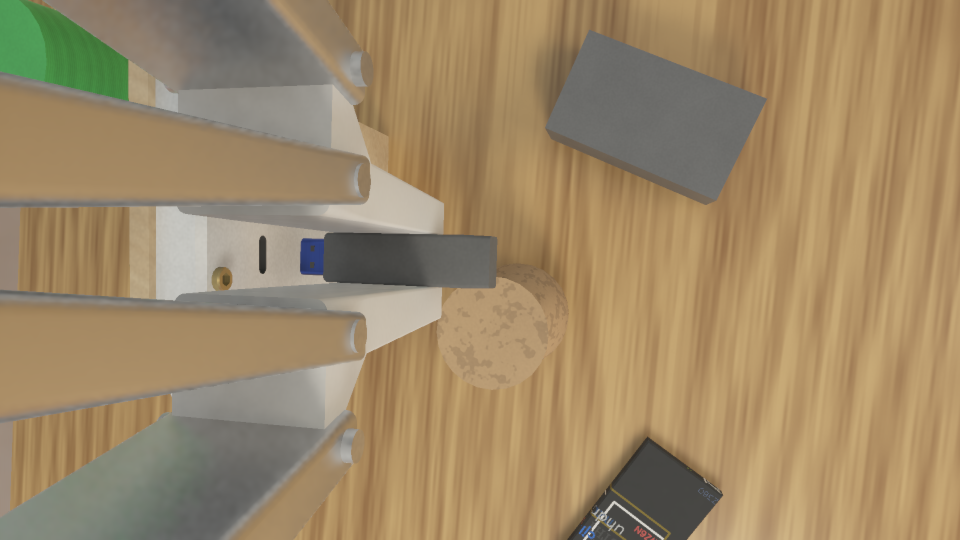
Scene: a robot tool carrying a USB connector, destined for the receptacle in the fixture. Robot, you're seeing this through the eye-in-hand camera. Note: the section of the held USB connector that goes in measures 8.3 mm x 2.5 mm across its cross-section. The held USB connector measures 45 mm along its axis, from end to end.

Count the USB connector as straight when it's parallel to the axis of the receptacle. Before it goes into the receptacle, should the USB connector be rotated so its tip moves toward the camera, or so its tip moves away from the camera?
It should be rotated so its tip moves toward the camera.
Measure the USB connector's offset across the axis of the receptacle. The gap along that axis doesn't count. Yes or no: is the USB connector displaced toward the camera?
Yes
